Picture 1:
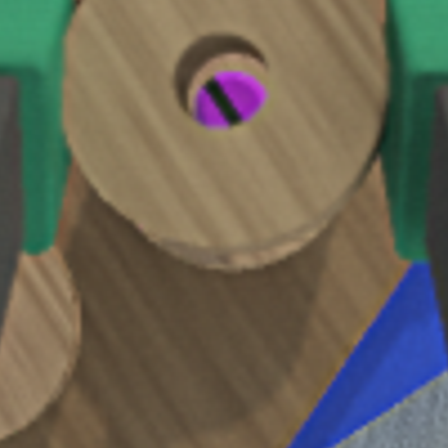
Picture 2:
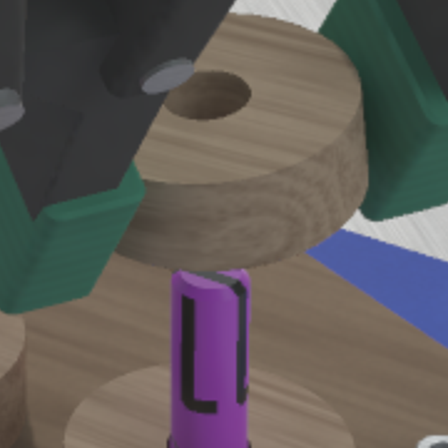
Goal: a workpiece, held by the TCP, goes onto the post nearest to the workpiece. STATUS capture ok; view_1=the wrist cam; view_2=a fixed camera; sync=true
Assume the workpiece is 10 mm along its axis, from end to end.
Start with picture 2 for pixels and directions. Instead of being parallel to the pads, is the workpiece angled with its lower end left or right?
right
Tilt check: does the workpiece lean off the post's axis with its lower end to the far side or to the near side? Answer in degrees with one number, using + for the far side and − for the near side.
3.1
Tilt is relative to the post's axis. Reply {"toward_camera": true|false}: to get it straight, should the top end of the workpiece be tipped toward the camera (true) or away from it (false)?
{"toward_camera": false}
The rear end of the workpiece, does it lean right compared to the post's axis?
no
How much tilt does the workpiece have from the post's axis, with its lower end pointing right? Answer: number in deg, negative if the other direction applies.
5.5
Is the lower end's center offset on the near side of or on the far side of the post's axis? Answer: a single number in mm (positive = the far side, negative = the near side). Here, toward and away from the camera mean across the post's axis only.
-0.6
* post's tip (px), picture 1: (232, 107)
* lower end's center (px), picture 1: (233, 98)
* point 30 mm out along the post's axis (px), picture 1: (234, 50)
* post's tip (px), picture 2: (210, 272)
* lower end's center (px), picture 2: (215, 183)
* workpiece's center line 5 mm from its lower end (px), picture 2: (211, 139)
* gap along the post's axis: 10.4 mm
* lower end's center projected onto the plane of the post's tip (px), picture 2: (214, 275)
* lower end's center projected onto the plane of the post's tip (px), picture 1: (232, 115)
